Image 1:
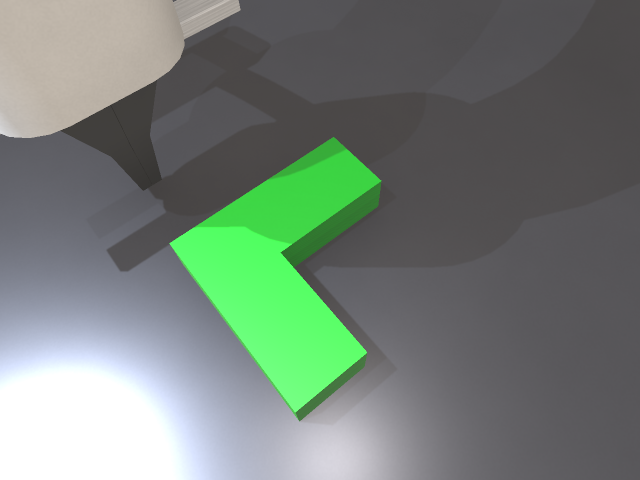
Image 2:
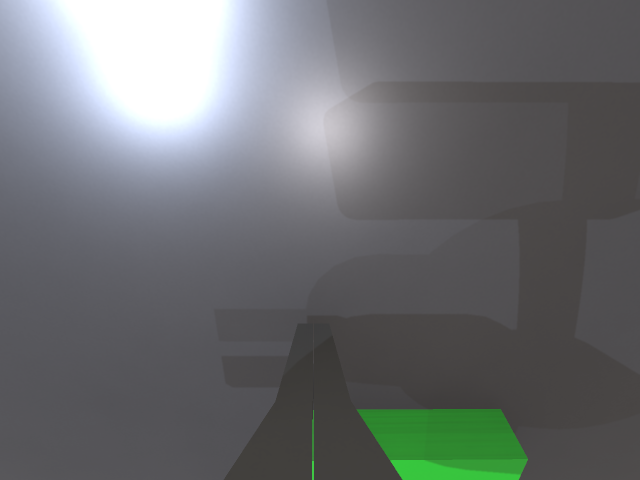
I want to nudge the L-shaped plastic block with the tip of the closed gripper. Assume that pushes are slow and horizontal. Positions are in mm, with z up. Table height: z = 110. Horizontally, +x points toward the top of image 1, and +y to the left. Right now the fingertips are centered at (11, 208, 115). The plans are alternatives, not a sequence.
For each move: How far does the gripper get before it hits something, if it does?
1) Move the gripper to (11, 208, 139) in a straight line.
All the way
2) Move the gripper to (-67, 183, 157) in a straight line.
All the way
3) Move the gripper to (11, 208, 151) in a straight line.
All the way
